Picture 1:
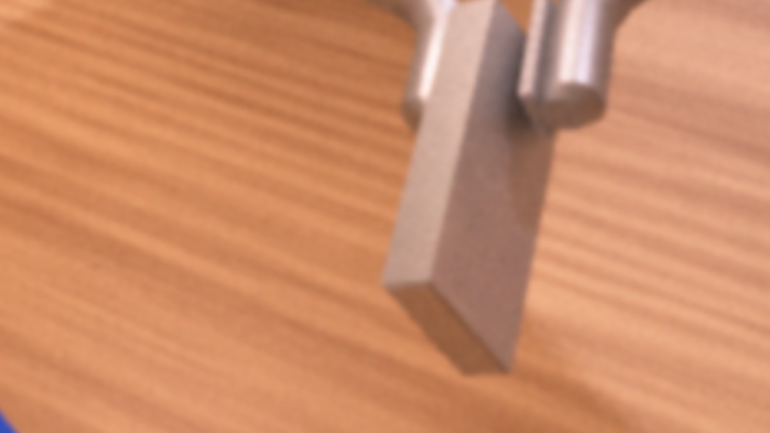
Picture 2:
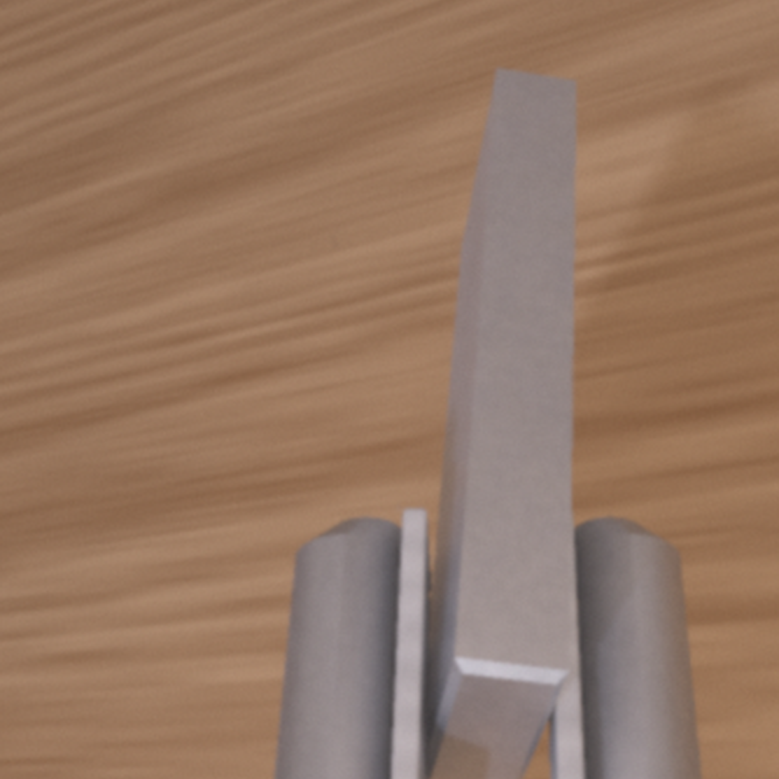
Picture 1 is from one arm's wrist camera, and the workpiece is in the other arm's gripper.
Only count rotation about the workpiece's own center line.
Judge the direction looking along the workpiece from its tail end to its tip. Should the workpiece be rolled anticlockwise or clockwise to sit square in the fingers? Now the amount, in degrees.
Anticlockwise, 9°
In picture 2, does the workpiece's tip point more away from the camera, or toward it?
Away
